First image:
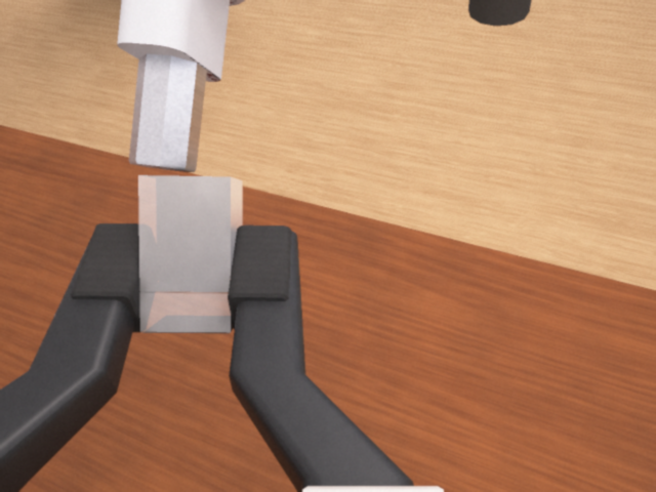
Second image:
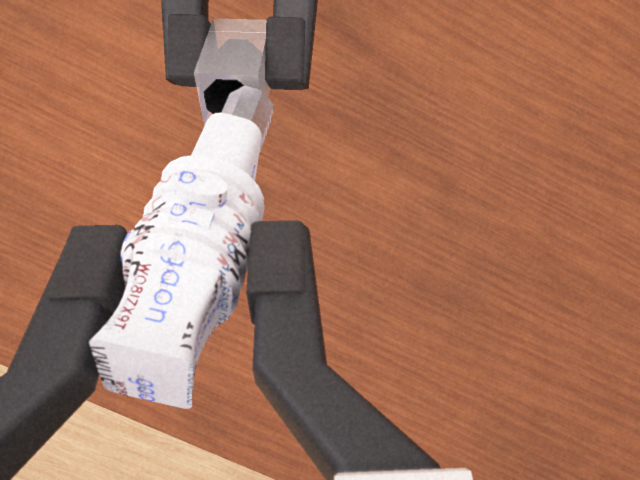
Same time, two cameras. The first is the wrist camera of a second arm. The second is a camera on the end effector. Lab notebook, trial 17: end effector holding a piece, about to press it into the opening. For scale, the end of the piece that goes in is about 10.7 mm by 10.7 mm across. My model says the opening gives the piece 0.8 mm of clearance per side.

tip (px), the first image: (162, 168)
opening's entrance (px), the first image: (194, 178)
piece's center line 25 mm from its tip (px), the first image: (177, 25)
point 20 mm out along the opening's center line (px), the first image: (194, 63)
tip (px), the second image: (251, 105)
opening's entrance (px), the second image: (229, 101)
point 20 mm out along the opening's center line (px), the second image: (215, 155)
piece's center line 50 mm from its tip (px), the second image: (186, 271)
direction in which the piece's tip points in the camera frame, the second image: [0.15, -0.76, 0.63]
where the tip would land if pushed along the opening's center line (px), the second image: (252, 101)
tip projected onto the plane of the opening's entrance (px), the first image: (162, 177)
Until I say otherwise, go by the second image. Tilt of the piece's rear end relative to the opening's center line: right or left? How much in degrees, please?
left, 6°
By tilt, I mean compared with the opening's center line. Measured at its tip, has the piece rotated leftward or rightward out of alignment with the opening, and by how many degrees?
Rightward, 6°
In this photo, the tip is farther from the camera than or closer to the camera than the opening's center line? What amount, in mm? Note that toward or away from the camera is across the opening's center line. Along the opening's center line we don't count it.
closer, 2.0 mm
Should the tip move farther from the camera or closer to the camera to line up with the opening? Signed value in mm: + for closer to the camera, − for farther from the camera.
-2.0
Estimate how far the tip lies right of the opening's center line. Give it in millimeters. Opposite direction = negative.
5.2
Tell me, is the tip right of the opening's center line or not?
yes
